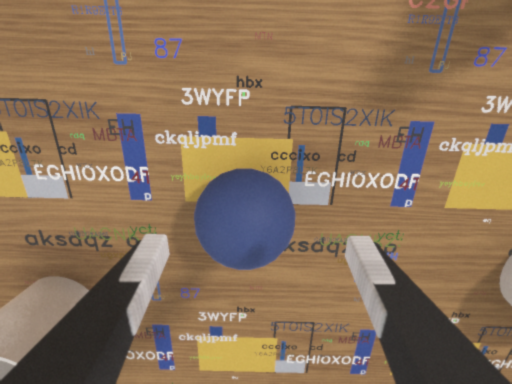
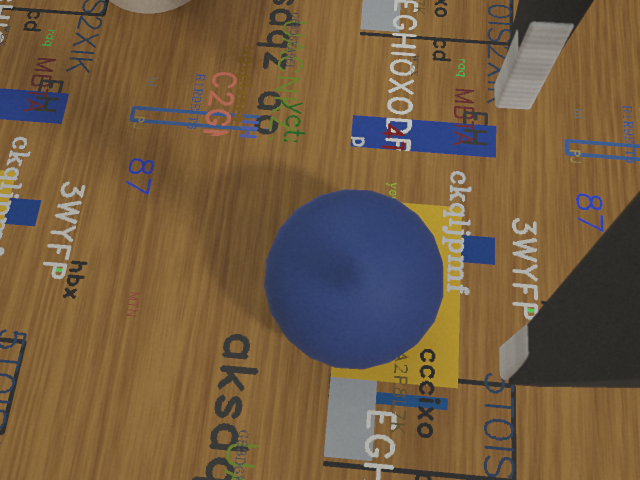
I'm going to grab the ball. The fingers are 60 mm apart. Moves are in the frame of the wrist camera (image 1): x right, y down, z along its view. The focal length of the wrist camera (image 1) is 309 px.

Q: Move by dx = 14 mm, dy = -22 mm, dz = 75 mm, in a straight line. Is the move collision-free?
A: No

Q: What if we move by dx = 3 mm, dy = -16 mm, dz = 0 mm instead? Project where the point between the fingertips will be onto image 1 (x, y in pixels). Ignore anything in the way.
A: (266, 197)

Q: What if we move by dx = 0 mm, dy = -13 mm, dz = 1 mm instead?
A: (257, 206)
